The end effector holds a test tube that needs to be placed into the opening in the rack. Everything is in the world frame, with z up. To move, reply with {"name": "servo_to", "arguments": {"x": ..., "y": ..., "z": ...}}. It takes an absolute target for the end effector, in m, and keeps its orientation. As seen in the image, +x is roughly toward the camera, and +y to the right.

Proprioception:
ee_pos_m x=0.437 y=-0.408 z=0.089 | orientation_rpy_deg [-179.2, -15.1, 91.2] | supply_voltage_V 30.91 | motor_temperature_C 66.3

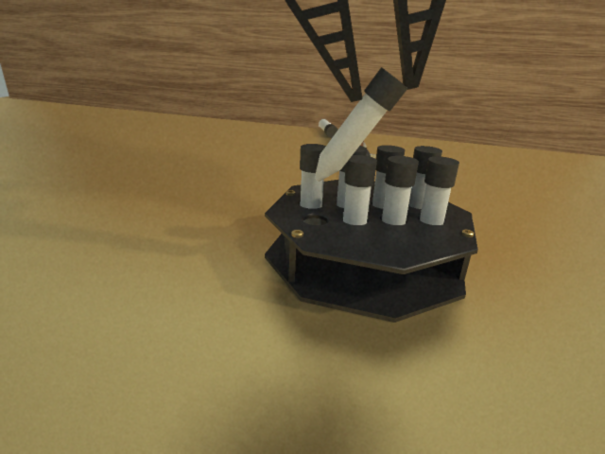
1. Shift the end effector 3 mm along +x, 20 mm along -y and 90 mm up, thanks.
{"name": "servo_to", "arguments": {"x": 0.440, "y": -0.428, "z": 0.179}}
